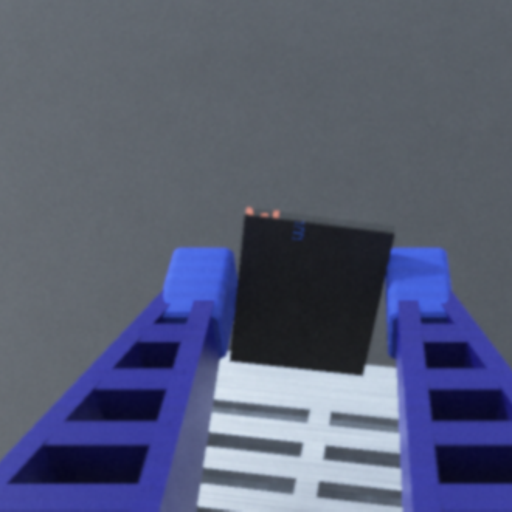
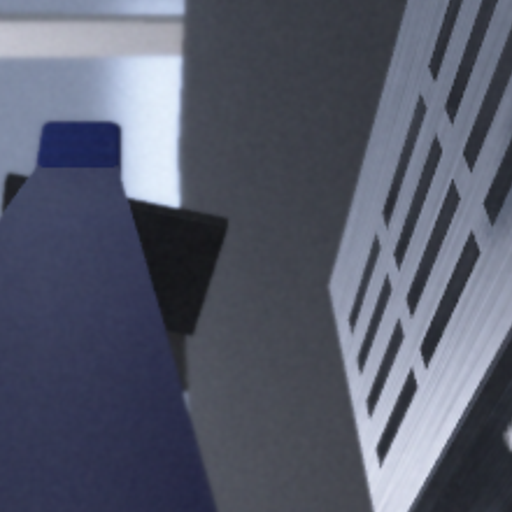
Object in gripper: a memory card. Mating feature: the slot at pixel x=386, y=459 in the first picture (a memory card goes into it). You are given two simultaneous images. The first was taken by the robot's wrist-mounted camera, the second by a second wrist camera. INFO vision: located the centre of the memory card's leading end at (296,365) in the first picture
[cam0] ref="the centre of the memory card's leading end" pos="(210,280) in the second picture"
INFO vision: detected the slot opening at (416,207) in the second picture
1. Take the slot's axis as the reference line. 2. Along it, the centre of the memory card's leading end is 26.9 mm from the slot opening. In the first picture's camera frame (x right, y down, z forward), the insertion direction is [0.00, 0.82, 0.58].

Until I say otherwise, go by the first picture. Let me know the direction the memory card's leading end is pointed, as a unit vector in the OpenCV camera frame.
[-0.16, 0.87, 0.47]
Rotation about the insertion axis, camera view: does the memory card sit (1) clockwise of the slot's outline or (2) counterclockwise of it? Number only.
2
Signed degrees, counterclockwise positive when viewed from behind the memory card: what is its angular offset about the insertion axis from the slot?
+7
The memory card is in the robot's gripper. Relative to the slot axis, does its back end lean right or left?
Right
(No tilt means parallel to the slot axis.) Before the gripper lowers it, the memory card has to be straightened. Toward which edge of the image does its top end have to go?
Left
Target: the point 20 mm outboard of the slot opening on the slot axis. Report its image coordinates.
(389,397)
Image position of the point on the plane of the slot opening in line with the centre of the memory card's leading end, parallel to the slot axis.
(303,451)
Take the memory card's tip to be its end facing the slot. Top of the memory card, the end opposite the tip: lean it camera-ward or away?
Camera-ward
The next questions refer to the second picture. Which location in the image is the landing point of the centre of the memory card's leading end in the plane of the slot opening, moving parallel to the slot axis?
(390,281)
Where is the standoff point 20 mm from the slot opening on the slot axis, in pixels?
(268,206)
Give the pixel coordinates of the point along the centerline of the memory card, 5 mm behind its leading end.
(177,273)
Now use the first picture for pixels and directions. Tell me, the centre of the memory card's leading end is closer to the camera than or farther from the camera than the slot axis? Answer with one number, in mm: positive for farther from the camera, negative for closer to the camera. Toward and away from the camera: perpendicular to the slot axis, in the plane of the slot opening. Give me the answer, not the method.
2
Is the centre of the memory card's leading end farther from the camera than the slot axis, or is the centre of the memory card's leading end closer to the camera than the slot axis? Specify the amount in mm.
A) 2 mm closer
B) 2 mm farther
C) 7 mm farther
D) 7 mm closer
B
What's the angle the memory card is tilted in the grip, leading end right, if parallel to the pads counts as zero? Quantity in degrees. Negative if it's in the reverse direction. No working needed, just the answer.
-9
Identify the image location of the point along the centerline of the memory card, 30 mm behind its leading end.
(319,230)
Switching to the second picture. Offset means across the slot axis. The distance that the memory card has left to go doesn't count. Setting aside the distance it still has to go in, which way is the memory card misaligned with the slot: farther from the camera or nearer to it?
Farther
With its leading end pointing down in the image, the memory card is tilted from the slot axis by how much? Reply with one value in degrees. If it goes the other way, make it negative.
11
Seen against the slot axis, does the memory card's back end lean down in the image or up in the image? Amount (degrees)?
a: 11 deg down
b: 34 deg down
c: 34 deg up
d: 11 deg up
d
